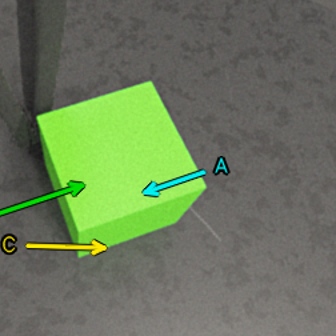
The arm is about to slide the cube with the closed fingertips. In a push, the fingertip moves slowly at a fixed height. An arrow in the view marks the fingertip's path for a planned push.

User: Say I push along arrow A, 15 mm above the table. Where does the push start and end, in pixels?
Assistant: From (203, 172) to (145, 192)

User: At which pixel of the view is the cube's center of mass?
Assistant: (112, 174)

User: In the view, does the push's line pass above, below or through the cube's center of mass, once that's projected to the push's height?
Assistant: Below it

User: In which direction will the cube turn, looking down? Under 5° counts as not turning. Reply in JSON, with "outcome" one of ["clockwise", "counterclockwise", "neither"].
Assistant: {"outcome": "clockwise"}
